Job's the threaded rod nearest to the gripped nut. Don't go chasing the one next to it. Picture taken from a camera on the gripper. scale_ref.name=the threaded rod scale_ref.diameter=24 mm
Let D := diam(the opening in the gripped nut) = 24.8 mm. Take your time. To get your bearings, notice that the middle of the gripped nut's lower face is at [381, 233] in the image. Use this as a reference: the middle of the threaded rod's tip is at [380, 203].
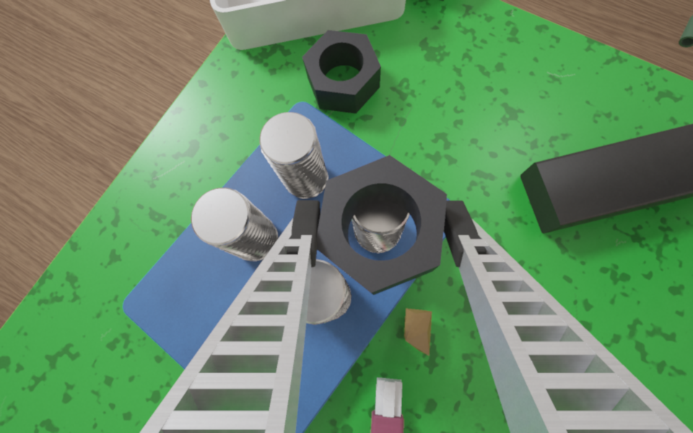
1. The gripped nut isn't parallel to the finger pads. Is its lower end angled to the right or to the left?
Right
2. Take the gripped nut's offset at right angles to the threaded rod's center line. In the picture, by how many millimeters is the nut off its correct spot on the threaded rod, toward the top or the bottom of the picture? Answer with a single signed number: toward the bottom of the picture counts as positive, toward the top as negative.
+12.2 mm
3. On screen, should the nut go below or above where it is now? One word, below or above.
above
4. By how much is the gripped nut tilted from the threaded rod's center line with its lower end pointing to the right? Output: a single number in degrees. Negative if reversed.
+3
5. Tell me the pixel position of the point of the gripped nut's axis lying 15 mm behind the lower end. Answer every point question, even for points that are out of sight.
[381, 224]
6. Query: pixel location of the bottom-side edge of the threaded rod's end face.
[381, 231]
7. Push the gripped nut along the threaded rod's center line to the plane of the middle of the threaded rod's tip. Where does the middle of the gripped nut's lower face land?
[381, 235]
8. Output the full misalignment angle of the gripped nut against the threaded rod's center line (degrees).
3
